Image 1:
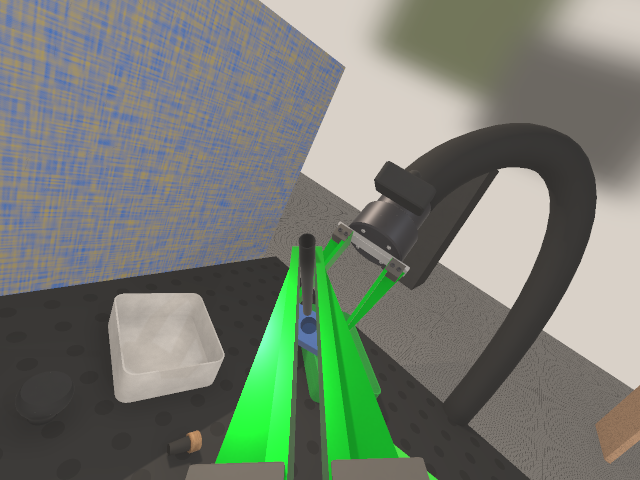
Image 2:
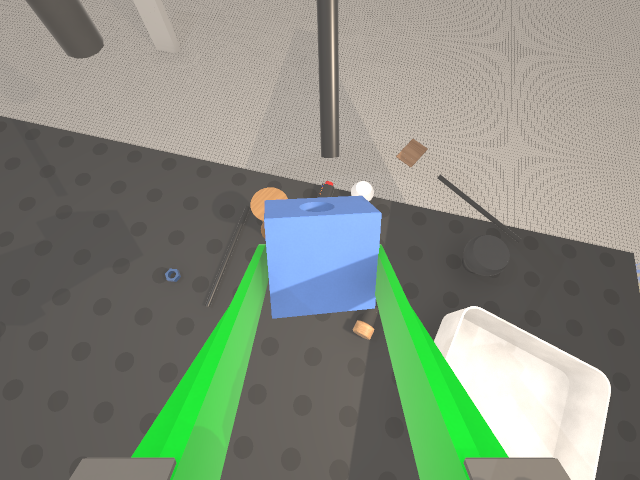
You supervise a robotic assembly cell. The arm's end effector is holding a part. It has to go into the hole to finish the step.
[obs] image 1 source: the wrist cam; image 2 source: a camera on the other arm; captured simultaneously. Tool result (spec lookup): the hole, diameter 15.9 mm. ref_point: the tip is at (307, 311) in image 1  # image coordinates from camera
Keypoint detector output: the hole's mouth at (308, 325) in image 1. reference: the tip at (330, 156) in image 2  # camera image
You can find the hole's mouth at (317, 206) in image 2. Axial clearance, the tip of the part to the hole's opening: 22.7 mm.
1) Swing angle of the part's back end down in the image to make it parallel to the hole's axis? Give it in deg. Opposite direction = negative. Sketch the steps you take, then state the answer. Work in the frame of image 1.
Tip at (307, 311)
50 mm back along its center line: (307, 297)
If it were straight, that would be at (306, 296)
The difference has a component of 1.4 px down in the image
At about 1.34 px/mm, that's 1.4 / 1.34 = 1.0 mm
Its back end leans asin(1.0 / 50) = 1° that way, so its tip points up in the image
So: -1
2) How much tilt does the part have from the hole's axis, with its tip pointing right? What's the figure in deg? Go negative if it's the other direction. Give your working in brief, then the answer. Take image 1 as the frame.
Tip at (307, 311)
50 mm back along its center line: (307, 297)
If it were straight, that would be at (306, 296)
The difference has a component of 0.8 px right
At about 1.37 px/mm, that's 0.8 / 1.37 = 0.6 mm
Its back end leans asin(0.6 / 50) = 1° that way, so its tip points left
So: -1
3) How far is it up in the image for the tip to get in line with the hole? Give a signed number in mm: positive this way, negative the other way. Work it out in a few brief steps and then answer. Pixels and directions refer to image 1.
Tip at (307, 311), hole at (308, 325)
Gap along the axis ≈ 22.7 mm
Pushed straight in, it lands at (307, 316)
Its miss has a component of 8.4 px up in the image
Scale that way ≈ 1.08 px/mm
Offset = 8.4 / 1.08 = 7.8 mm
So: -7.8
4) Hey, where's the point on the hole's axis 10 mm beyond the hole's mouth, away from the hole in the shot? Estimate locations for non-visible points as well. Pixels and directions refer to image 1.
(308, 323)
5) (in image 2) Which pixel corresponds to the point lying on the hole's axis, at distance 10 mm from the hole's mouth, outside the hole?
(316, 184)
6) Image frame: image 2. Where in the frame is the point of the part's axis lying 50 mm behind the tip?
(327, 10)
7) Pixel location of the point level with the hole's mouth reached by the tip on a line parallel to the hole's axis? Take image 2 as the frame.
(330, 210)
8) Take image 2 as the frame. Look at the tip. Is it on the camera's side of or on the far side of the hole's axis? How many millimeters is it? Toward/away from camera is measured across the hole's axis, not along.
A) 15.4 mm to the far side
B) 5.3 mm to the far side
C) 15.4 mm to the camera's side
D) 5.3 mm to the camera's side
D
